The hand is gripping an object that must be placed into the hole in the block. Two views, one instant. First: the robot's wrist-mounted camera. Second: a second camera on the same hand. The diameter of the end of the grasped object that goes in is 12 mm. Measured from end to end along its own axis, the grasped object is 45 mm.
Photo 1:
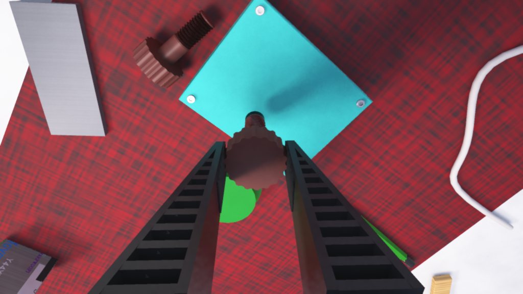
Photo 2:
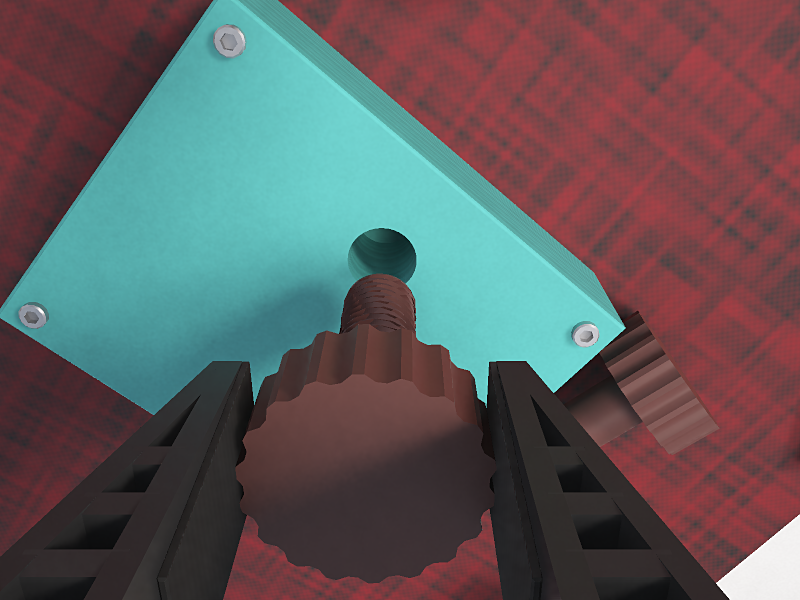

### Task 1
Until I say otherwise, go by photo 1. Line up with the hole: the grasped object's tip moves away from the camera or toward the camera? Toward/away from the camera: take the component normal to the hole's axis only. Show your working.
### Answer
Photo 1: tip at (255, 123), hole at (254, 120)
Photo 2: tip at (380, 304), hole at (382, 260)
Let g be the gap along the axis, d the offset away from photo 1's camera, and s the offset to the right in photo 1
s ≈ 0.0 mm
In photo 1 it looks 1.6 mm out along the axis: 0.41 g + 0.91 d = 1.6
In photo 2 it looks 7.3 mm out along the axis: 0.39 g - 0.92 d + 0.08 s = 7.3
Solving: g = 11.1 mm, d = -3.2 mm
=> away
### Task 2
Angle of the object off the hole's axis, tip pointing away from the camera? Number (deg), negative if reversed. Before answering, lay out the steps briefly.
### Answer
If it were straight, the object would be seen about 24° from end-on
It's seen about 24° from end-on
Its rear end leans 24 - 24 = 0°
=> 0
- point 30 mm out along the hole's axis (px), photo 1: (255, 143)
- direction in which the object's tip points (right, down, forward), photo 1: [-0.02, -0.48, 0.88]
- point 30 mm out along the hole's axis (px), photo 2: (375, 343)
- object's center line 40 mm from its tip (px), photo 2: (368, 456)
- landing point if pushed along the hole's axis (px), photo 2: (382, 276)
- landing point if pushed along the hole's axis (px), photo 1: (254, 115)
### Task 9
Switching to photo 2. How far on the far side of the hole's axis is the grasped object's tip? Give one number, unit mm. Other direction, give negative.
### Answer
3.2
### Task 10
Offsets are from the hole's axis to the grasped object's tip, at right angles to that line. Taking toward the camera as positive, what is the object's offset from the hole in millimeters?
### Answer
-3.2 mm
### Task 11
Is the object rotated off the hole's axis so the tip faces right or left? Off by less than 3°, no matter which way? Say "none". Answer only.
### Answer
none
